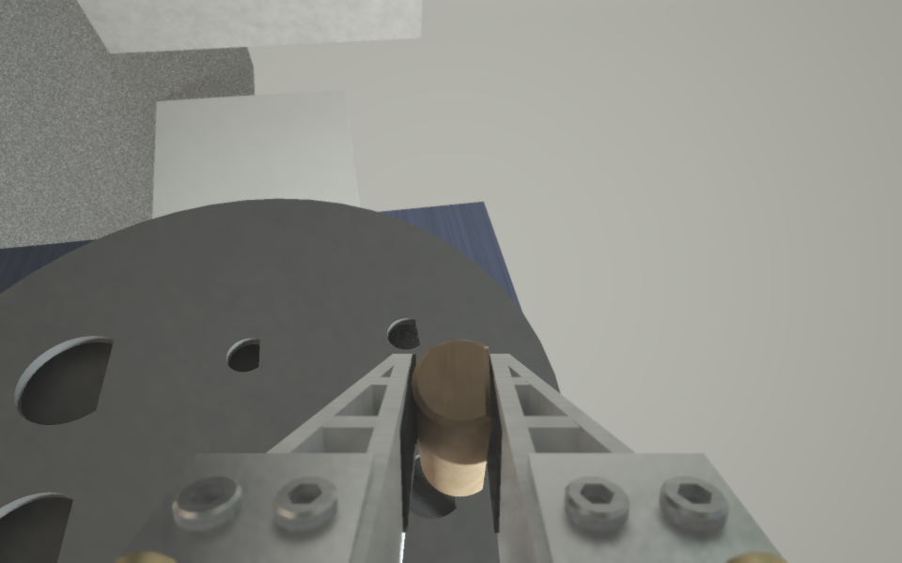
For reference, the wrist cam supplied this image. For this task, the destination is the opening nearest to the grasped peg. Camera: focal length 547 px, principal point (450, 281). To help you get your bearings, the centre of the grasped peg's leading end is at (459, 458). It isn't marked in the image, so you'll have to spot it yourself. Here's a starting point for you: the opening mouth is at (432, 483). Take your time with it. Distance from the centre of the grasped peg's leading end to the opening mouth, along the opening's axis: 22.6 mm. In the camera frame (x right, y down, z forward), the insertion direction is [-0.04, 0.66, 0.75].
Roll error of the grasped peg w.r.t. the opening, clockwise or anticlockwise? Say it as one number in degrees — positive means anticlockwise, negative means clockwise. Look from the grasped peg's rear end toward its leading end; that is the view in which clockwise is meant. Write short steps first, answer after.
Across its leading end, its midline runs from (433, 458) to (484, 458)
Matched to the opening, that would run from (433, 463) to (484, 453)
So it's rolled about 11° clockwise
Final answer: -11
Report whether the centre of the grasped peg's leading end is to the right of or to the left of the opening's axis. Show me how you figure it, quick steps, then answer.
Leading end at (459, 458), opening at (432, 483)
Gap along the axis ≈ 22.6 mm
Pushed straight in, it lands at (454, 500)
Its miss has a component of 23.3 px to the right
Scale that way ≈ 4.43 px/mm
Offset = 23.3 / 4.43 = 5.3 mm
Final answer: right
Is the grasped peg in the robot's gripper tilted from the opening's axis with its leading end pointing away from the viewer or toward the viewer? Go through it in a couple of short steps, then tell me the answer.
Leading end at (459, 458)
30 mm back along its center line: (461, 383)
If it were straight, that would be at (468, 376)
The difference has a component of 8.1 px toward the viewer
At about 5.78 px/mm, that's 8.1 / 5.78 = 1.4 mm
Its rear end leans asin(1.4 / 30) = 3° that way, so its leading end points away from the viewer
Final answer: away
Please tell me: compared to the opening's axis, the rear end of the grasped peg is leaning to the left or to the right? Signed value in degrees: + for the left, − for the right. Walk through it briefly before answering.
Leading end at (459, 458)
30 mm back along its center line: (461, 383)
If it were straight, that would be at (468, 376)
The difference has a component of 7.0 px to the left
At about 6.65 px/mm, that's 7.0 / 6.65 = 1.1 mm
Its rear end leans asin(1.1 / 30) = 2° that way, so its leading end points to the right
Final answer: 2
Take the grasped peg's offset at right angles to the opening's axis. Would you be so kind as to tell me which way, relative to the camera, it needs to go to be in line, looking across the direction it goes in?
Away from the camera
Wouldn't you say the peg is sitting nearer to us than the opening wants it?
Yes
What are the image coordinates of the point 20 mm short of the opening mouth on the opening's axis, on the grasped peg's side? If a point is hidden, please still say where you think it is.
(433, 445)
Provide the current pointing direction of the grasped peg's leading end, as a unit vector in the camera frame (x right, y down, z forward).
[0.00, 0.62, 0.78]
